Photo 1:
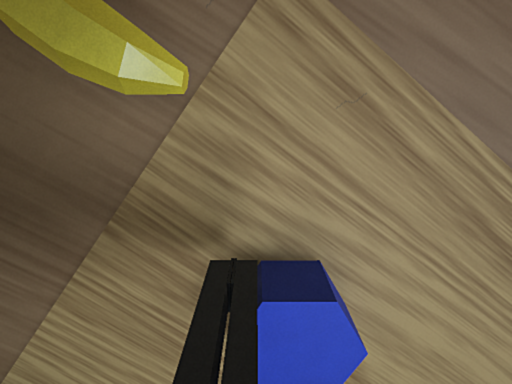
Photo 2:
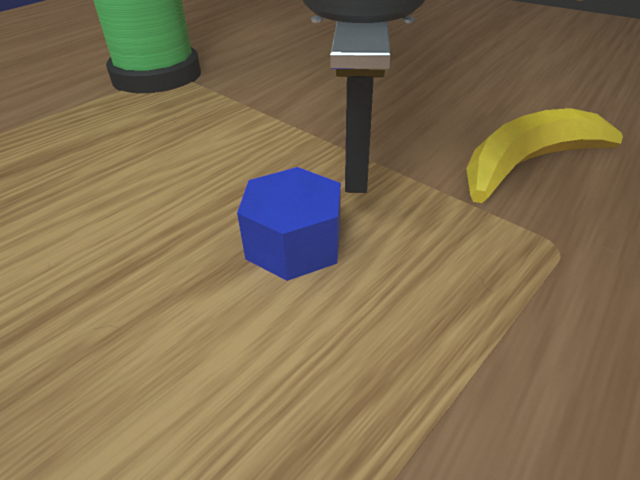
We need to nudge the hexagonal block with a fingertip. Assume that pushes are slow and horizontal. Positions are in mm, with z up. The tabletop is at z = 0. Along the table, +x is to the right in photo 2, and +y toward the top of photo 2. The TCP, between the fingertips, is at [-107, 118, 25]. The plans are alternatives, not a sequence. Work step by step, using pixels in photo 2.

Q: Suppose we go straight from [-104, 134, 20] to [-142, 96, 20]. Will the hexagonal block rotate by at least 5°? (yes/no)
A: Center of mass: [292, 221]
Path: [358, 176] to [296, 215]
The line of the push goes through the center of mass.
That leaves almost no lever to turn it.
Answer: no

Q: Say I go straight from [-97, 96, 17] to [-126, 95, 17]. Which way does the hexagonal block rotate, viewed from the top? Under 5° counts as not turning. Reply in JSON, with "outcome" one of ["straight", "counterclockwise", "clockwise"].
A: Center of mass: [292, 221]
Path: [375, 217] to [324, 219]
The line of the push goes through the center of mass.
That leaves almost no lever to turn it.
Answer: {"outcome": "straight"}

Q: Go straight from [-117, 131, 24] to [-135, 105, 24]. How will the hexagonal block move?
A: Center of mass: [292, 221]
Path: [337, 175] to [308, 200]
Looking along the push, its line passes 1 mm left of the center of mass.
That leaves almost no lever to turn it.
Answer: It slides along with almost no turn.
